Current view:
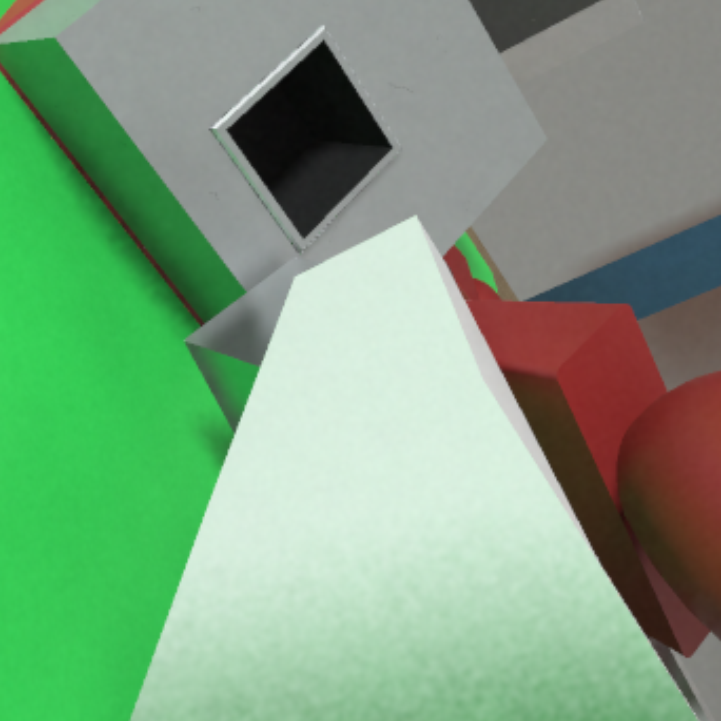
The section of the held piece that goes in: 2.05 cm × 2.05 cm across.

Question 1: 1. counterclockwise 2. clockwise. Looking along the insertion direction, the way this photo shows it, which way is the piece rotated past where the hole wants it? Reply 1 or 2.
2

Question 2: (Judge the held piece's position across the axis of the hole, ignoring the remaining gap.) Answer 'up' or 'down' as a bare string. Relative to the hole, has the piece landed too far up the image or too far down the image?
down

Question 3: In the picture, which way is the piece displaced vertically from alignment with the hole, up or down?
Down

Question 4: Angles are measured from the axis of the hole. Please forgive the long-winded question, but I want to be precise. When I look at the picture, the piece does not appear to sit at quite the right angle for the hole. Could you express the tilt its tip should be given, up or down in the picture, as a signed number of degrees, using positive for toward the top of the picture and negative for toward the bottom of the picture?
+4°

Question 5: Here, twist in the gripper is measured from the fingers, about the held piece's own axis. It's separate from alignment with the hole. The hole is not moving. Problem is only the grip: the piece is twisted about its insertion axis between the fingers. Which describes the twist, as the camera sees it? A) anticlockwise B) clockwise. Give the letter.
B
